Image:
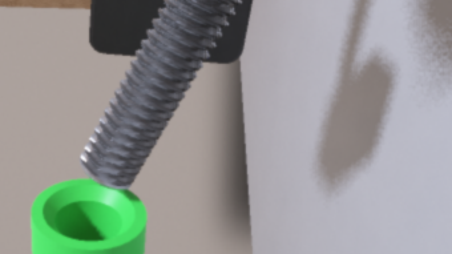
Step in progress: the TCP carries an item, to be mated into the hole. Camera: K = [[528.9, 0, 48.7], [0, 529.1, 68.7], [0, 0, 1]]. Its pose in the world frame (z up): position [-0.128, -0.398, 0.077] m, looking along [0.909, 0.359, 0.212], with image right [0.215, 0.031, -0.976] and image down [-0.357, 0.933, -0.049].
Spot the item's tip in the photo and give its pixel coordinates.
(104, 172)
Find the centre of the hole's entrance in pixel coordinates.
(88, 210)
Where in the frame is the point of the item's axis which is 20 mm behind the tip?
(161, 71)
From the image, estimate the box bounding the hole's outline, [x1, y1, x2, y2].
[54, 191, 122, 232]
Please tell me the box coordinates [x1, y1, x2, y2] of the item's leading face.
[78, 153, 130, 191]
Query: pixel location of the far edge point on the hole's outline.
(89, 191)
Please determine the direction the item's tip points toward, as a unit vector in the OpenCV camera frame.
[-0.40, 0.84, 0.37]
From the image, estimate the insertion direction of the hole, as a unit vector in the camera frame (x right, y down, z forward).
[0.01, 0.93, 0.36]
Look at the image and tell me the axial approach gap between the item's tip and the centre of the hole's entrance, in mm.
3.7
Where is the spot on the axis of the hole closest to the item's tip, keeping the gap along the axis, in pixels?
(88, 191)
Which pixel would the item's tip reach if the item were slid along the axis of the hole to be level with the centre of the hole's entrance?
(104, 190)
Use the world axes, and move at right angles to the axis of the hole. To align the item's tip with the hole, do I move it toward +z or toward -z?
+z
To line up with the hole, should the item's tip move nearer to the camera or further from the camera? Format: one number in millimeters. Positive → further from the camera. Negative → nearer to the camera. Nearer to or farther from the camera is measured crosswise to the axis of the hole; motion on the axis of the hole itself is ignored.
-5.7
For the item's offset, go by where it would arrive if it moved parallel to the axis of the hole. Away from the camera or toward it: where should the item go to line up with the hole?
Toward it
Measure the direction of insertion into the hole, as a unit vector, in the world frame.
[0.00, 1.00, 0.02]
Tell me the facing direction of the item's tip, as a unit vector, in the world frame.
[-0.05, 0.90, 0.43]
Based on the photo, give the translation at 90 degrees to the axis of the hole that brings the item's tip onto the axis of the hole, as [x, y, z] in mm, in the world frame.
[-6.0, 0.0, 1.8]
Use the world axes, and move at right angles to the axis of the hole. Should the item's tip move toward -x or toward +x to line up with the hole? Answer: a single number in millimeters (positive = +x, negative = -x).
-6.0
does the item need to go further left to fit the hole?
yes
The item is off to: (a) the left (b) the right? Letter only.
b
